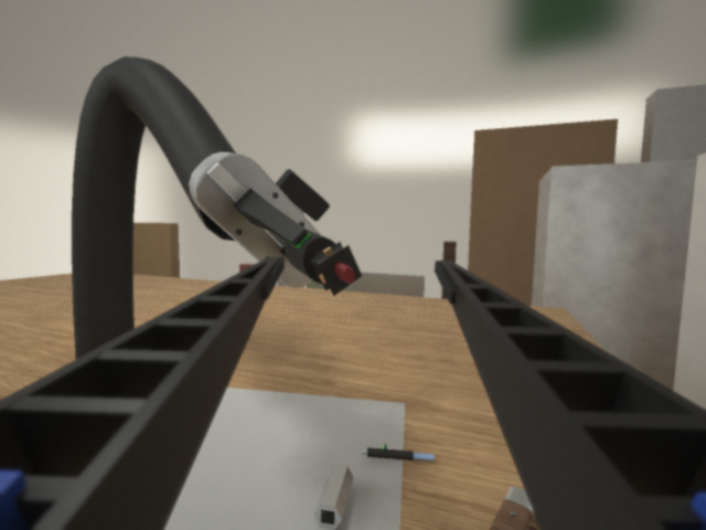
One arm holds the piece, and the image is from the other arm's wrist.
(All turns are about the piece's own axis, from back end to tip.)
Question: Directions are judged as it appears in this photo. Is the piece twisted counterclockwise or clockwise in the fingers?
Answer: Clockwise
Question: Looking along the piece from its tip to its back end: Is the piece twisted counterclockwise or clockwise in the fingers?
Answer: Clockwise
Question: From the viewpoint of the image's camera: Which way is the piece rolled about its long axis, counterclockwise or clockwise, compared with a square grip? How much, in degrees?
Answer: 16° clockwise
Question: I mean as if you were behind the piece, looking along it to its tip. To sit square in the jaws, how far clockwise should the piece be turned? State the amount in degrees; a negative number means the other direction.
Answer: +16
